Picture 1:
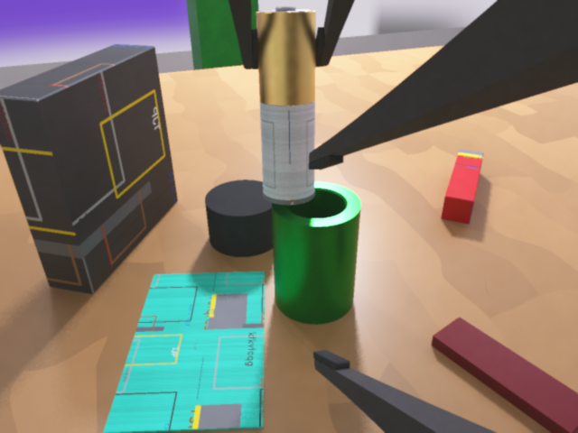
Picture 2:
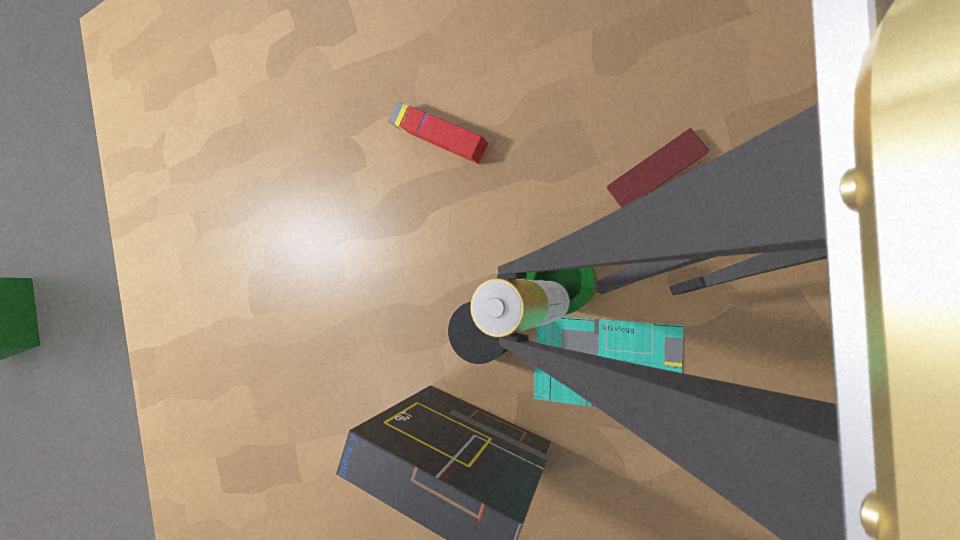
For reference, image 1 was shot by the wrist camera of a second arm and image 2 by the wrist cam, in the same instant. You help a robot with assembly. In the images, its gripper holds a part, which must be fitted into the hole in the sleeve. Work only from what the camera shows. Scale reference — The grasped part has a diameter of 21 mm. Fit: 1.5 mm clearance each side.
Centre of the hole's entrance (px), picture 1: (316, 202)
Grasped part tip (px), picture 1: (289, 195)
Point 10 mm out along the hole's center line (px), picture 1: (316, 180)
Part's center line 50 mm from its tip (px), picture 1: (286, 69)
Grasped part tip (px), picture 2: (549, 301)
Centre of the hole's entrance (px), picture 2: (557, 280)
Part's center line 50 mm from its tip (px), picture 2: (515, 305)
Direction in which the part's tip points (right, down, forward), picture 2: [0.43, 0.04, 0.90]
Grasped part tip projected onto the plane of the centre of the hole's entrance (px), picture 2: (550, 301)
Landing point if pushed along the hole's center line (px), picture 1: (289, 198)
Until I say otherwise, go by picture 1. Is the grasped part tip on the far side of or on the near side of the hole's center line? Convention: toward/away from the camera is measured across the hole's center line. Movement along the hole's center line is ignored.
Far side
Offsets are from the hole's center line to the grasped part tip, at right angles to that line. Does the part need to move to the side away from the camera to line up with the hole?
No
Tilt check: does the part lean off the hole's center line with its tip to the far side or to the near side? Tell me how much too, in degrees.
Near side, 7 degrees
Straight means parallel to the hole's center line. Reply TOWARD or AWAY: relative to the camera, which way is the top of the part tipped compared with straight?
AWAY
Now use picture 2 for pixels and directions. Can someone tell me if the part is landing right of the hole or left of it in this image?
It's landing left of it.
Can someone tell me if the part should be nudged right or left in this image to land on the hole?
It should be nudged right.
